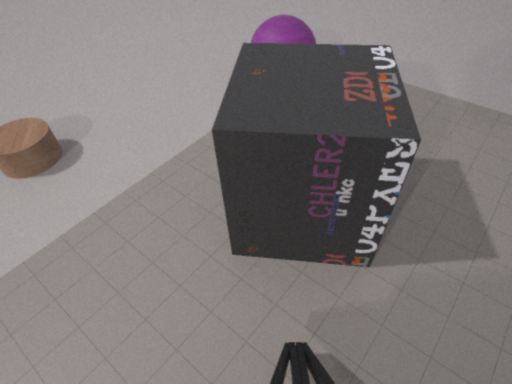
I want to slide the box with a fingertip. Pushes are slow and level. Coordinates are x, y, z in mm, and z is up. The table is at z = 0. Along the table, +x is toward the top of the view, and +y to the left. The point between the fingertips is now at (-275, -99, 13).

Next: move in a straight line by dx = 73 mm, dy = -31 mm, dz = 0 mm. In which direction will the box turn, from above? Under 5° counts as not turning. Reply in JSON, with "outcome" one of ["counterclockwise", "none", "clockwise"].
{"outcome": "counterclockwise"}

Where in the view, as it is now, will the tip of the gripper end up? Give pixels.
(342, 202)
